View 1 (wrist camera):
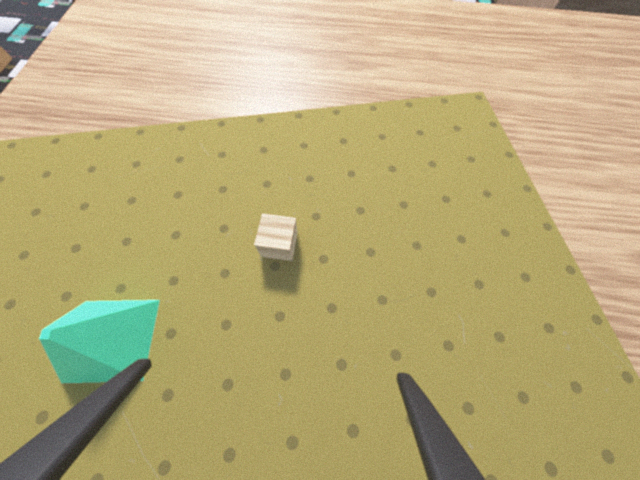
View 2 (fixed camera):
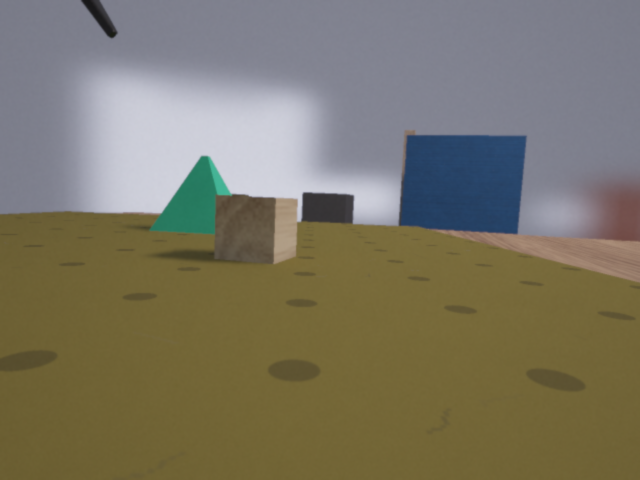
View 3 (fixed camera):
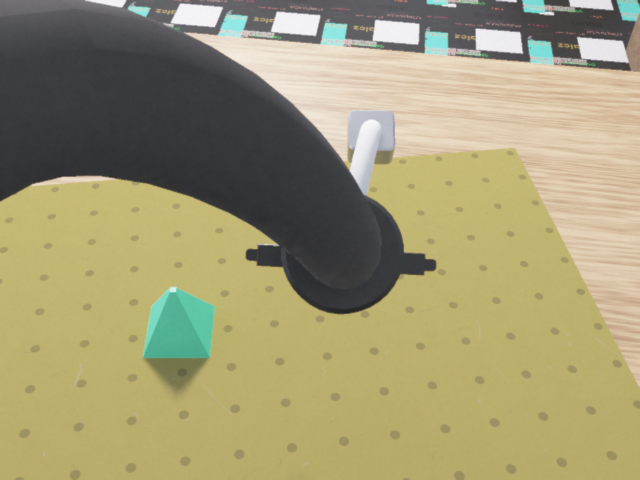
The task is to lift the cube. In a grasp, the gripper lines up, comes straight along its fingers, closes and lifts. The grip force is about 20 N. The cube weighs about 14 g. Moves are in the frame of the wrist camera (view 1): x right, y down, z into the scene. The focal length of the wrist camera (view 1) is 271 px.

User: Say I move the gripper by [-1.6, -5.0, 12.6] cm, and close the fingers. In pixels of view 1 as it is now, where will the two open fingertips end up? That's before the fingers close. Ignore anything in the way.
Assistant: [224, 237] and [336, 242]

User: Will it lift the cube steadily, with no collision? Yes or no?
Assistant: Yes

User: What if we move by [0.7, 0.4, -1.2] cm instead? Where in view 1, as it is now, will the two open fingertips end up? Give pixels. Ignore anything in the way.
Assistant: [152, 391] and [427, 406]
